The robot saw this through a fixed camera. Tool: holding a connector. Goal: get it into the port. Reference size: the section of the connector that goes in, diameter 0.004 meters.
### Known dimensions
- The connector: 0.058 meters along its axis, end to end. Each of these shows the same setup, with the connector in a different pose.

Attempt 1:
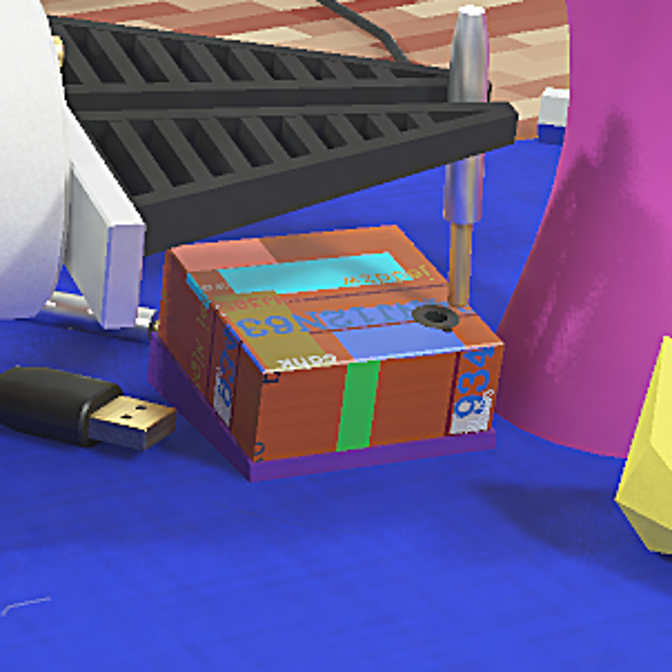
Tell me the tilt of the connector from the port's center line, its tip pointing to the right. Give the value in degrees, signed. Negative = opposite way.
5
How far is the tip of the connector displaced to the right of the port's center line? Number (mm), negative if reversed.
3.8
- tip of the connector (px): [458, 305]
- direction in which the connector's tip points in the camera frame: [-0.07, 0.89, 0.45]

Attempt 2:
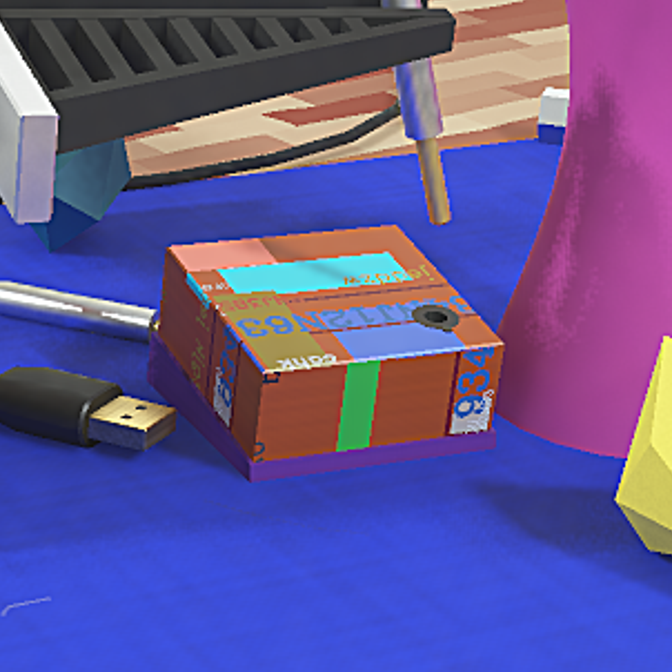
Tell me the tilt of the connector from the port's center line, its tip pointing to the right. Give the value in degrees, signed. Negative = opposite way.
17
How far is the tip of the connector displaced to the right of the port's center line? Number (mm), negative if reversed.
-1.6
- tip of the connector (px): [441, 222]
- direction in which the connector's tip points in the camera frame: [0.14, 0.88, 0.46]

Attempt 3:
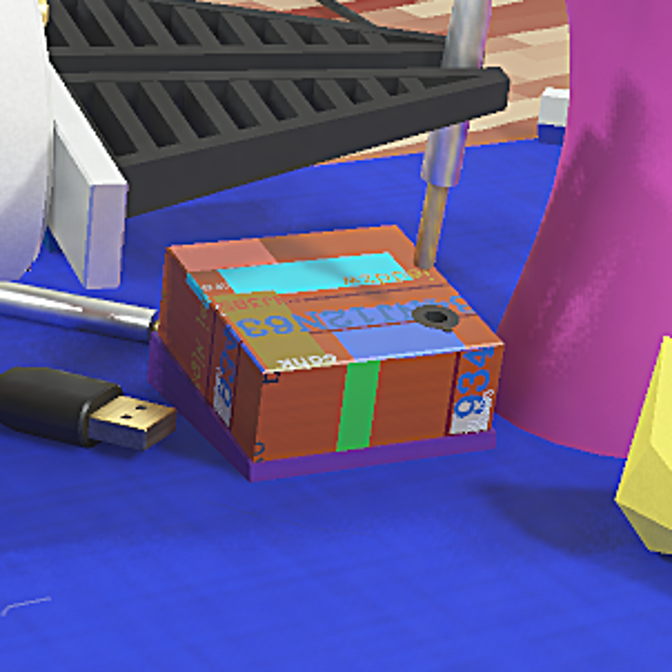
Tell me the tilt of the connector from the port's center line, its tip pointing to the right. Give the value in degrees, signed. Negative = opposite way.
-2
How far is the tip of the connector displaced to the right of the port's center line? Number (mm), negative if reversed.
-3.8
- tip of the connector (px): [422, 267]
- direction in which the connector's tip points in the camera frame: [-0.21, 0.88, 0.43]

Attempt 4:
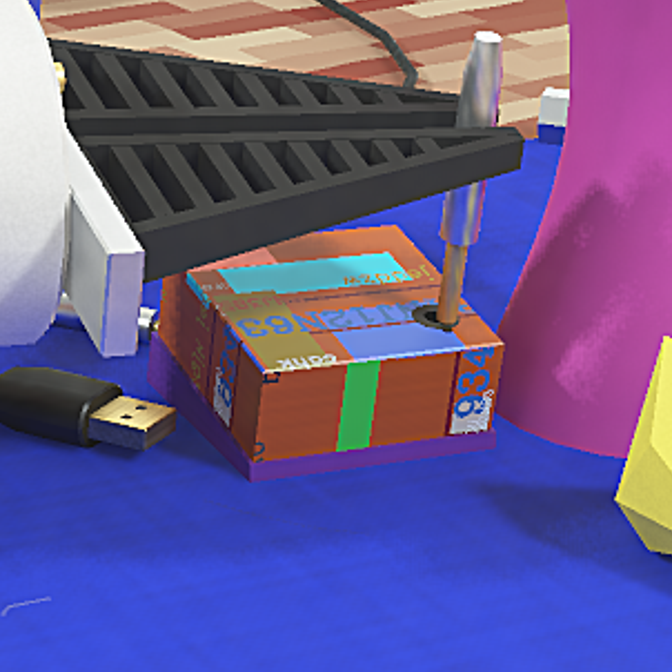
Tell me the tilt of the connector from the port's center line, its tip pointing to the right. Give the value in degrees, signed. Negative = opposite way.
0
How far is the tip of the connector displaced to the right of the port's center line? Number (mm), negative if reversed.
2.0
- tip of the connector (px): [445, 321]
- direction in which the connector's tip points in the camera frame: [-0.16, 0.85, 0.50]

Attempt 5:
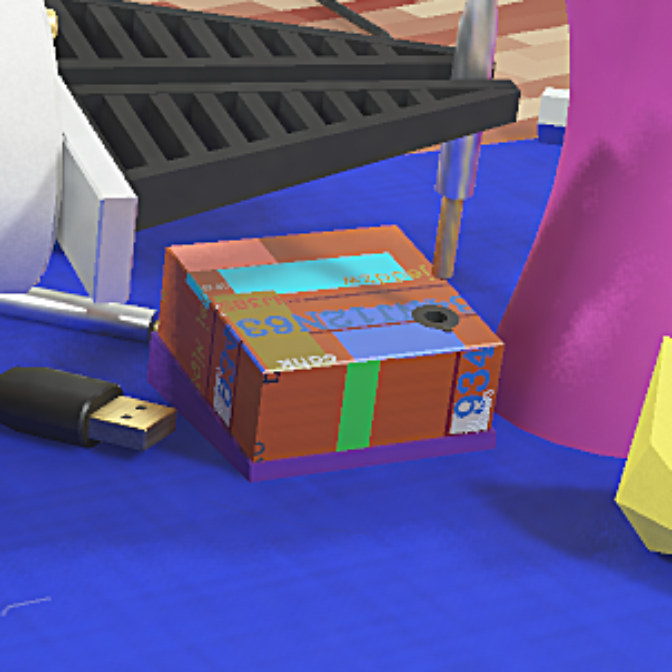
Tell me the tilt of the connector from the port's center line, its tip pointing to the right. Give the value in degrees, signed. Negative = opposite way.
0
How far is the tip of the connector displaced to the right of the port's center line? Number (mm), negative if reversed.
0.0
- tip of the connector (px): [441, 276]
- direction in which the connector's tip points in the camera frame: [-0.16, 0.85, 0.51]

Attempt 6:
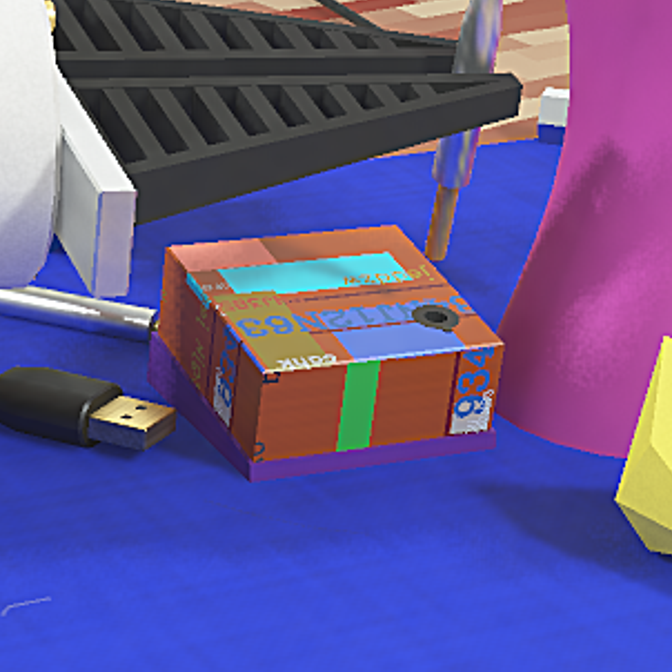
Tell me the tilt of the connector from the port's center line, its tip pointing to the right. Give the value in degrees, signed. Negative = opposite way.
-3
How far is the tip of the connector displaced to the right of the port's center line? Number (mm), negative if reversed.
-1.9
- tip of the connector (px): [434, 257]
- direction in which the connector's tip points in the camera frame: [-0.21, 0.77, 0.60]

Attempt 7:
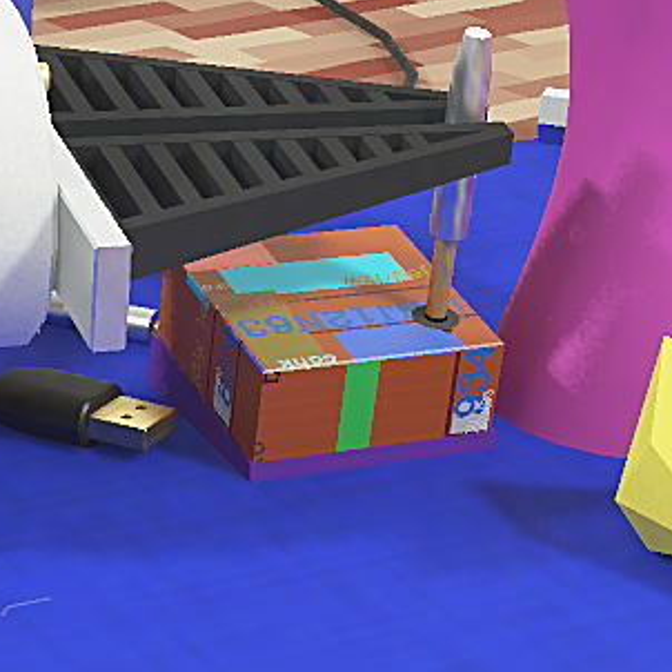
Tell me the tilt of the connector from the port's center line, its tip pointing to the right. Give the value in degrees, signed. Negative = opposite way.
0
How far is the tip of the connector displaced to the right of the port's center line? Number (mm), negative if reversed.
-0.1
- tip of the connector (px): [435, 316]
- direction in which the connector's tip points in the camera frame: [-0.17, 0.84, 0.51]

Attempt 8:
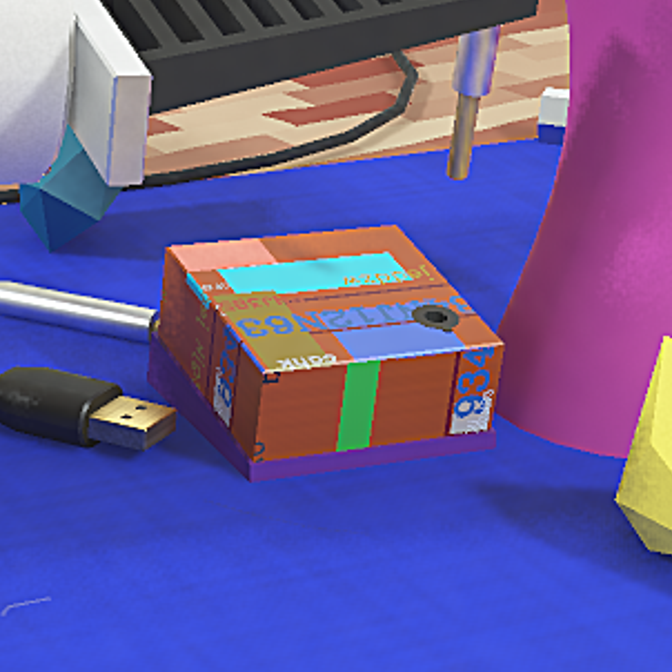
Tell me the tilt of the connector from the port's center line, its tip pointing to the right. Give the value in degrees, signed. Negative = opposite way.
-1
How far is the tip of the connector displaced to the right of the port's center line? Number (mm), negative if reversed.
0.0
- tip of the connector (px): [456, 176]
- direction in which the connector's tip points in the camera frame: [-0.18, 0.85, 0.50]
